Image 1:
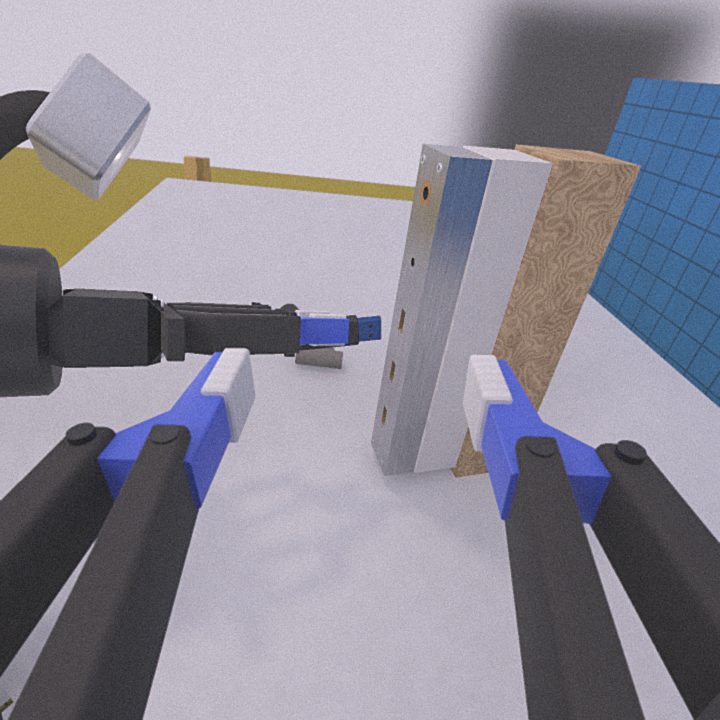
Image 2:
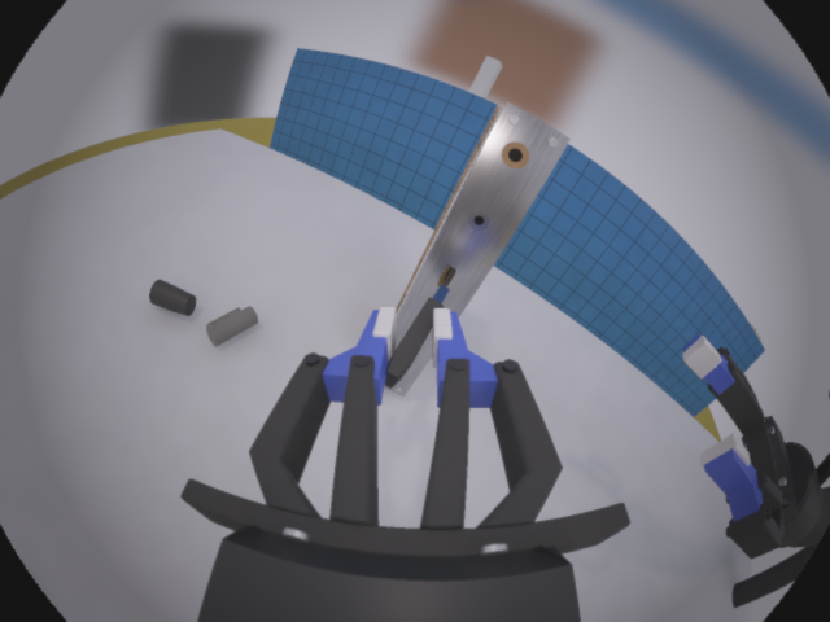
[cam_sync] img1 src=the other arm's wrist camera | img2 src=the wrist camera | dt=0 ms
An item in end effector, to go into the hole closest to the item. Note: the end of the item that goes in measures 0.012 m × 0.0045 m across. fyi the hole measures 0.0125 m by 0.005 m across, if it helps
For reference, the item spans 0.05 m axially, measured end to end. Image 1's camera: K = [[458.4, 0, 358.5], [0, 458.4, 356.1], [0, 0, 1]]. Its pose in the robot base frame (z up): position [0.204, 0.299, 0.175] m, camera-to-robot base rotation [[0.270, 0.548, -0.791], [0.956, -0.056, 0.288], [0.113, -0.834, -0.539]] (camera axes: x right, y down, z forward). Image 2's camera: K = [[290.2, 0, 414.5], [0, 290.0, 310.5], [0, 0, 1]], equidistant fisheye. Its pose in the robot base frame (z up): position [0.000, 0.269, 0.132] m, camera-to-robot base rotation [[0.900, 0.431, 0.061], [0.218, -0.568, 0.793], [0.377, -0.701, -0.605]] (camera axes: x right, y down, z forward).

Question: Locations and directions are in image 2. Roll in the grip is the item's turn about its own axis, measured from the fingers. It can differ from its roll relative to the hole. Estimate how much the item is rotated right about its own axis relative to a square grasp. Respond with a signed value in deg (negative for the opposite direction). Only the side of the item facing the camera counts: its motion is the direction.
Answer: 22
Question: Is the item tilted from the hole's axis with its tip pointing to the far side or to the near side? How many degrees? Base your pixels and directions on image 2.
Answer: Near side, 7°
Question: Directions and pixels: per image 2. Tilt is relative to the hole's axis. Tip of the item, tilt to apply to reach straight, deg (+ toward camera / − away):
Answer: -7°
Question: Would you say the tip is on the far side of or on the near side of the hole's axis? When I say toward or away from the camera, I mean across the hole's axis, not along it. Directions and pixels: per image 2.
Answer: Far side
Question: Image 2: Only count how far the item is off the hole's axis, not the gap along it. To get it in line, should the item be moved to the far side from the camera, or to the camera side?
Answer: To the camera side, 3.3 mm.
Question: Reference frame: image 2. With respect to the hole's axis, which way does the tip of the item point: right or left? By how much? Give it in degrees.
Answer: Right, 10°
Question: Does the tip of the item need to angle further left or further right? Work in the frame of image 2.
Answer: Further left
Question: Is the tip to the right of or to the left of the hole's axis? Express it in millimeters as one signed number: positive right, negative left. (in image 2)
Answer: -0.6
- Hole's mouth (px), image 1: (401, 320)
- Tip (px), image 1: (381, 327)
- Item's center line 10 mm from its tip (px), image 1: (361, 329)
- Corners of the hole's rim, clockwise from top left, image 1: (402, 307), (405, 312), (401, 333), (398, 329)
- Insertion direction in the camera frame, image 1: [0.96, -0.06, 0.29]
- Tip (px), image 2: (440, 295)
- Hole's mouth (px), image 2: (446, 277)
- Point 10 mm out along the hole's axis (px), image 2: (443, 288)
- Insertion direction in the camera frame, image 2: [0.22, -0.57, 0.79]
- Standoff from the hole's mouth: 10.9 mm
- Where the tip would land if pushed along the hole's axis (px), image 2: (443, 283)
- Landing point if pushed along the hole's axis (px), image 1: (400, 326)
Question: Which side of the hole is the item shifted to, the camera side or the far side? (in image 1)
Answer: The far side, 1.6 mm.
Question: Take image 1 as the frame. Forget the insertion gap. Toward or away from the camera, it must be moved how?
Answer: Toward the camera
